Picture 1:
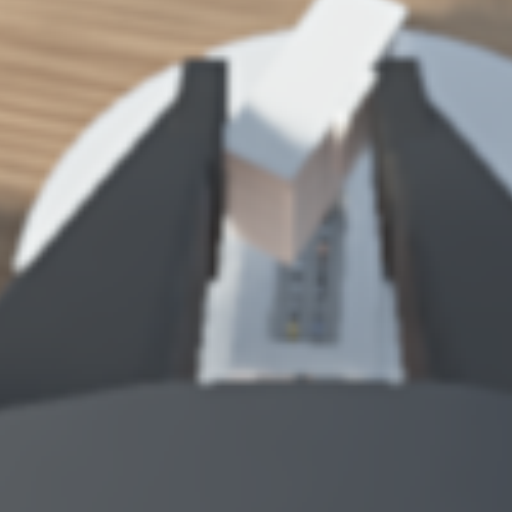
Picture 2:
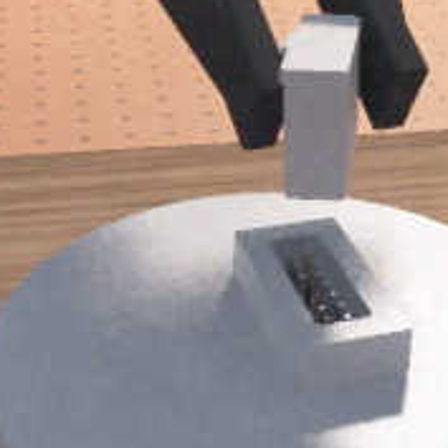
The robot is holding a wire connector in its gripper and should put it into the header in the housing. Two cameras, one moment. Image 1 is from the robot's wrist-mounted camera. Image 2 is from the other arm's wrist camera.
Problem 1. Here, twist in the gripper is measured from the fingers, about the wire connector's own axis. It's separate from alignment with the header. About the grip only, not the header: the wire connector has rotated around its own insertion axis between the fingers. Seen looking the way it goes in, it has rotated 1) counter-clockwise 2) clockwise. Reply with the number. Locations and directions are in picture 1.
2
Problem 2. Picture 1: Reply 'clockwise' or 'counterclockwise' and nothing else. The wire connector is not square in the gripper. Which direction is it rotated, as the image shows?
clockwise
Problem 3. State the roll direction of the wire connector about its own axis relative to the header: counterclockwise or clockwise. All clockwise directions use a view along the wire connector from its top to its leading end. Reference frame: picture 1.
Clockwise
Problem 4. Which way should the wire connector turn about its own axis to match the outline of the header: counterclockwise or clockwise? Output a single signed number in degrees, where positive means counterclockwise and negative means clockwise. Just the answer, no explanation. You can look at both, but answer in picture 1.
26
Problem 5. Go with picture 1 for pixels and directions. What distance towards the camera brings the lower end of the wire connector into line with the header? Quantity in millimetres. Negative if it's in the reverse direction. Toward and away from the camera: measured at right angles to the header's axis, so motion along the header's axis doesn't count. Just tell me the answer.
-0.1
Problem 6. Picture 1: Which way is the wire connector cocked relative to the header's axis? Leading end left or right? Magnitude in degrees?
Left, 1°
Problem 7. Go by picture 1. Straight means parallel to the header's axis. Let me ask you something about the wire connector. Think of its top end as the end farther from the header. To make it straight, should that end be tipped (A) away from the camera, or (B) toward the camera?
A
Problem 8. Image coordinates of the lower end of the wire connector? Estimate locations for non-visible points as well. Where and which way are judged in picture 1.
(310, 172)
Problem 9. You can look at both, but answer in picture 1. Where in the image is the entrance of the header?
(309, 261)
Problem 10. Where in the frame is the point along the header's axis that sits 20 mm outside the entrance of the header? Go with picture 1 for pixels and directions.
(310, 167)
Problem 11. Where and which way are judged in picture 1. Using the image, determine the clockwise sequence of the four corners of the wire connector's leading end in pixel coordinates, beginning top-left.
(328, 85), (391, 114), (291, 266), (225, 233)
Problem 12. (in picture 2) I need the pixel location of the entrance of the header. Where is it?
(317, 276)
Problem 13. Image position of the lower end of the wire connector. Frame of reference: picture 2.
(322, 165)
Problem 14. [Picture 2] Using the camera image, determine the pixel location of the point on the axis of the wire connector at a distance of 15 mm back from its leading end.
(323, 69)
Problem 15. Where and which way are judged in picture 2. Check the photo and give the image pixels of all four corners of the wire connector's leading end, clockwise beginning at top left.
(303, 133), (357, 135), (344, 202), (283, 199)
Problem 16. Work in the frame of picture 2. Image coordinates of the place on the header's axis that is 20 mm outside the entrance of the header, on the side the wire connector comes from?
(323, 160)
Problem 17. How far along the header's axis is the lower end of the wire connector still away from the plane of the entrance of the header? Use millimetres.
19.1 mm
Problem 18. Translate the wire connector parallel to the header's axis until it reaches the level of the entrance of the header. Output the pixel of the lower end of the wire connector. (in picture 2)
(317, 276)
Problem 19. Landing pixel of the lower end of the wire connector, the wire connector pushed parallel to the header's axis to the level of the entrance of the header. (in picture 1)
(310, 261)
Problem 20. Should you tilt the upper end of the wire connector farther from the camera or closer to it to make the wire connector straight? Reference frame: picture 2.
closer
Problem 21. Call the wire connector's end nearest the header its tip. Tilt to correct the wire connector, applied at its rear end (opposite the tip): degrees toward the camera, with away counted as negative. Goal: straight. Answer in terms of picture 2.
3°
